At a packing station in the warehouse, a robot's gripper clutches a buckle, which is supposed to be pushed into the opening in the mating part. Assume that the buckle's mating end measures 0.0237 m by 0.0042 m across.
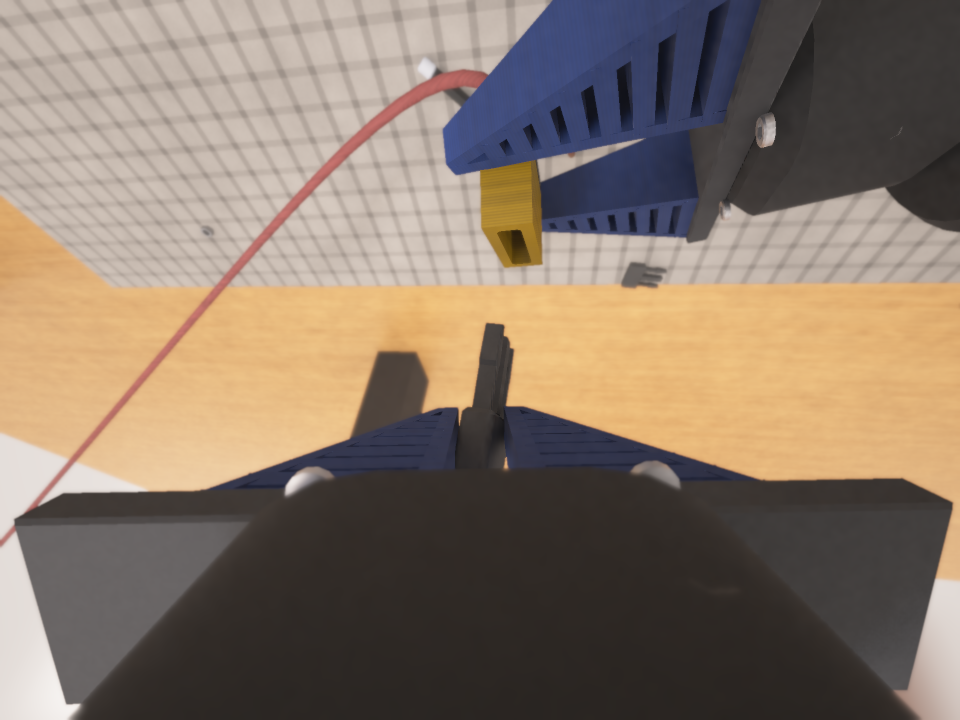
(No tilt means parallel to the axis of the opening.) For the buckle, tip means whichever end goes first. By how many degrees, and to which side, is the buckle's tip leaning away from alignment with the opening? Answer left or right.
9 degrees, right
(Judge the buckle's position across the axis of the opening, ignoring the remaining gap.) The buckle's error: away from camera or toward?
Away from the camera.
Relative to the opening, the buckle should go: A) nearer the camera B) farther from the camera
A
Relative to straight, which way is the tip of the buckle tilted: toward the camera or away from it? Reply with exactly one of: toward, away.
away
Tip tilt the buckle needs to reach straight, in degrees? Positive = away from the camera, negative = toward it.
-10°
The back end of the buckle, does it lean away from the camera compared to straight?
No
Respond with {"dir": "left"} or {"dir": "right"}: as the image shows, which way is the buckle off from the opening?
{"dir": "left"}
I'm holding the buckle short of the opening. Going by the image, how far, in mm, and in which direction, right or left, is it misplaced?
4.1 mm, left
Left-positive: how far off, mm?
4.1 mm
